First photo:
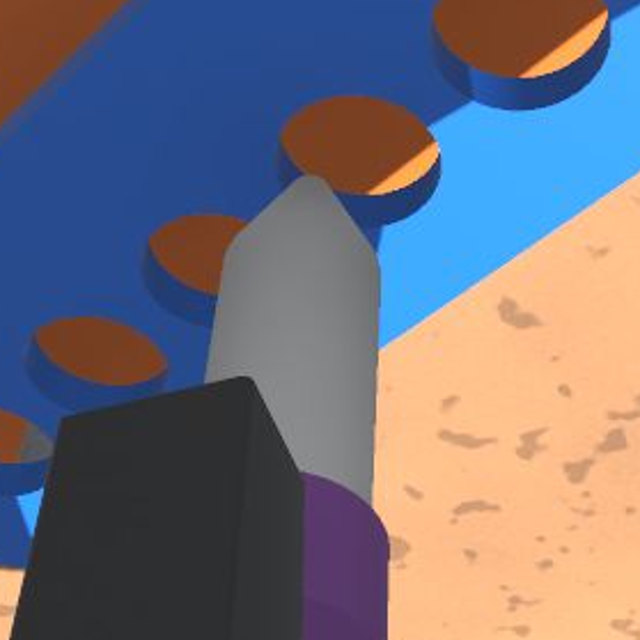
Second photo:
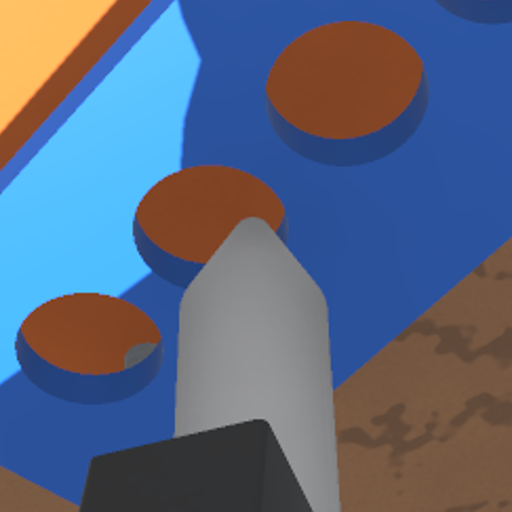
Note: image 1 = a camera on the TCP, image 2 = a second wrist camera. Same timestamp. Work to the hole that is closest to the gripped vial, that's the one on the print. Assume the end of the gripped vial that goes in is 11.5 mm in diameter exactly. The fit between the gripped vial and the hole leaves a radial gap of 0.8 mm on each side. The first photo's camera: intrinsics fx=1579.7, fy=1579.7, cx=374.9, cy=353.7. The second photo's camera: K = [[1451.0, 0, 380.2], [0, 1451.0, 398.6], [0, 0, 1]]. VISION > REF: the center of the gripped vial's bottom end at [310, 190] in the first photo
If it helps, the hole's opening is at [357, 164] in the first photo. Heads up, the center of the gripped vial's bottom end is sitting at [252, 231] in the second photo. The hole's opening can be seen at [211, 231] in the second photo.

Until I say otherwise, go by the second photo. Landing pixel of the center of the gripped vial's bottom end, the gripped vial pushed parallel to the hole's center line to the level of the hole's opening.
[251, 217]
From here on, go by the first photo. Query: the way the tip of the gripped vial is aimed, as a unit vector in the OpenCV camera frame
[0.03, -0.67, 0.74]
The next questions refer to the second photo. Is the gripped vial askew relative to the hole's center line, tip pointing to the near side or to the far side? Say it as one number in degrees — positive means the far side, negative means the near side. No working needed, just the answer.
-3
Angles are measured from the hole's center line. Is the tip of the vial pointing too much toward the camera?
Yes
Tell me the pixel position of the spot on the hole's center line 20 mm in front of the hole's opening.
[215, 388]
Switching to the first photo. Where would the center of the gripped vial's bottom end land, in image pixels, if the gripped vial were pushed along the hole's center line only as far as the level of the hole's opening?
[312, 173]
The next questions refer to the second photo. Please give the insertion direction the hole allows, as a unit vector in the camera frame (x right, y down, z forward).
[-0.10, -0.67, 0.74]
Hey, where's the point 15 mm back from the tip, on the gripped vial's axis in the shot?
[254, 356]
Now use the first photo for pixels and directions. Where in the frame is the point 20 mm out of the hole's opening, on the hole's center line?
[336, 347]
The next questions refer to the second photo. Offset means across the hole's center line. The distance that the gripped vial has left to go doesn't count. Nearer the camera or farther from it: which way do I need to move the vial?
Farther from it.
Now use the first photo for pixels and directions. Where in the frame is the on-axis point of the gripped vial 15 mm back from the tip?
[297, 317]
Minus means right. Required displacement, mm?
-3 mm
